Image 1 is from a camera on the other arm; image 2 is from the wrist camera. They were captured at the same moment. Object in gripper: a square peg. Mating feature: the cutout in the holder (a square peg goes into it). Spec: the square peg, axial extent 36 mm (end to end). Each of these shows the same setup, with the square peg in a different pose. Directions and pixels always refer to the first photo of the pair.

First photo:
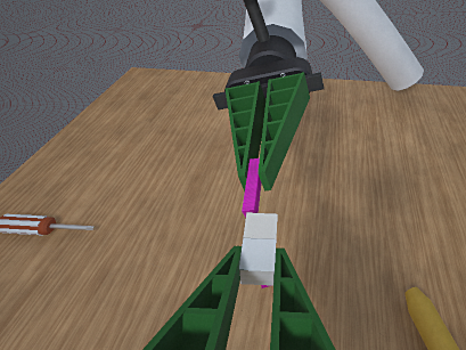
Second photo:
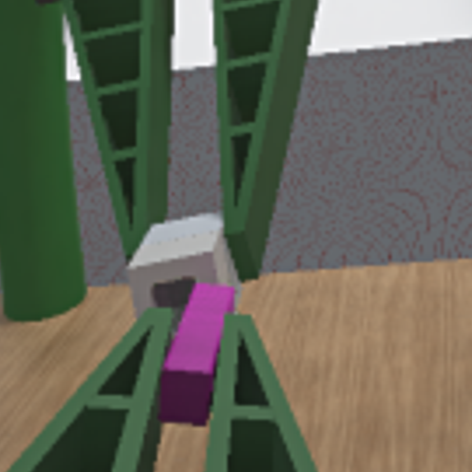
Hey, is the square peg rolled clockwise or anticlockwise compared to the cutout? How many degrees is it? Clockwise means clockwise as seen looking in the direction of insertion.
clockwise, 16.2 degrees

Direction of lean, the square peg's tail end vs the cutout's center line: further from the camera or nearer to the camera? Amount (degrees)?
0.0 degrees

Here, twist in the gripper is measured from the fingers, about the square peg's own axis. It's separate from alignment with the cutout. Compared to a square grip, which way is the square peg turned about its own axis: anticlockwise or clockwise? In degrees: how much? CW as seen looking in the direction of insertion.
clockwise, 0.2 degrees

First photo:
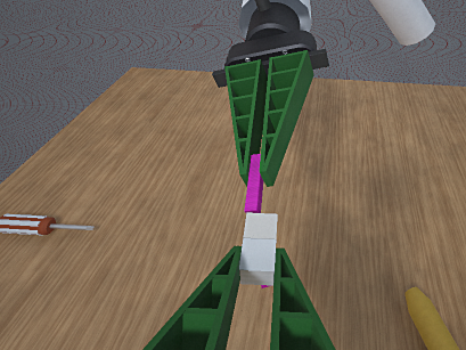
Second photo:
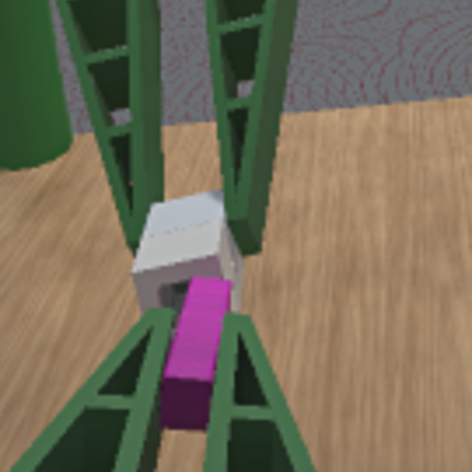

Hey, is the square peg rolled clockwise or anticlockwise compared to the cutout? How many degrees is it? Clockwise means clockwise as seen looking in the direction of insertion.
clockwise, 17.2 degrees

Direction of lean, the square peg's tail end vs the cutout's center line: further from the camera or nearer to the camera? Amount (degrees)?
nearer, 6.8 degrees

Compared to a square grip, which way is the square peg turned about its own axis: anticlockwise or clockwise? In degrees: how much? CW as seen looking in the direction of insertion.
clockwise, 0.1 degrees

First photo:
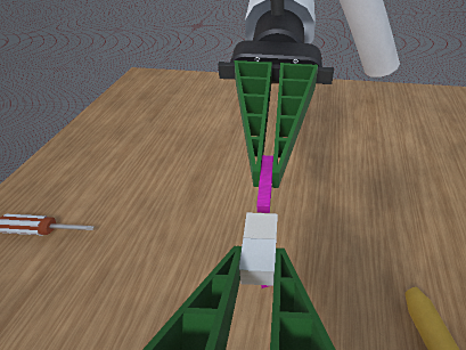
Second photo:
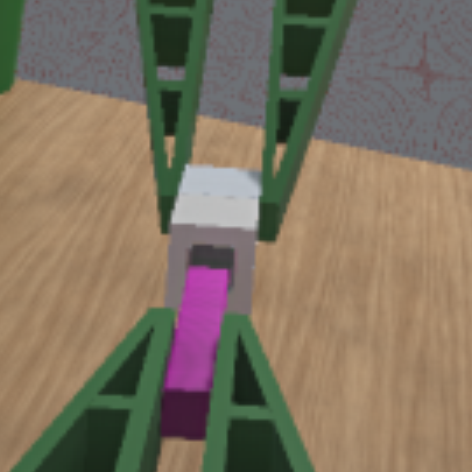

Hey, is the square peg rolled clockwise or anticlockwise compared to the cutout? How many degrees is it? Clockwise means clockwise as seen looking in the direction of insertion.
0.0 degrees

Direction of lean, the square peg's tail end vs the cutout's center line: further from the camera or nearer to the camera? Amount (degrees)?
0.0 degrees

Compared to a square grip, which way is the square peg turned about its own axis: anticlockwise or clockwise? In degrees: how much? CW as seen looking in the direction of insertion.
0.0 degrees
